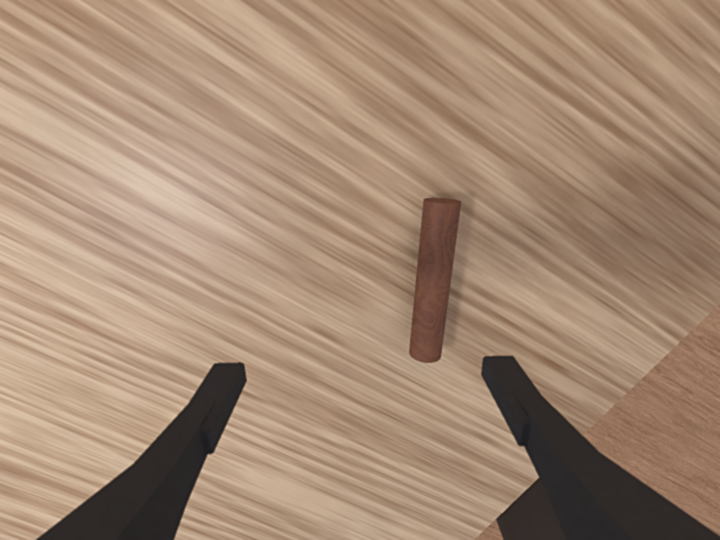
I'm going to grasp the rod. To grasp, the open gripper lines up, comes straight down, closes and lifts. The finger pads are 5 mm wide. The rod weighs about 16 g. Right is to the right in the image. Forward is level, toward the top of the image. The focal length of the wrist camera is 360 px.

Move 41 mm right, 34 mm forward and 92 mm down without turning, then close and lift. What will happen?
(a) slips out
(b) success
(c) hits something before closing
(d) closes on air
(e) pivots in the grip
b

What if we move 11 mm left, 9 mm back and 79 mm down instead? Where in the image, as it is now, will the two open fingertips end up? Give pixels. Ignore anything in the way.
(269, 297) and (411, 293)

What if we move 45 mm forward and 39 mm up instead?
(156, 292) and (579, 281)

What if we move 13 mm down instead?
(256, 350) and (469, 345)

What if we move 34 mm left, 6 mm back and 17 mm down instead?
(171, 358) and (376, 353)

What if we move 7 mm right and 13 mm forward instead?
(263, 337) and (507, 331)

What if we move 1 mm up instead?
(245, 374) and (482, 368)

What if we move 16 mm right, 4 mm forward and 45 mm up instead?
(259, 485) and (633, 476)

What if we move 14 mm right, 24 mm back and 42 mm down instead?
(308, 361) and (476, 357)
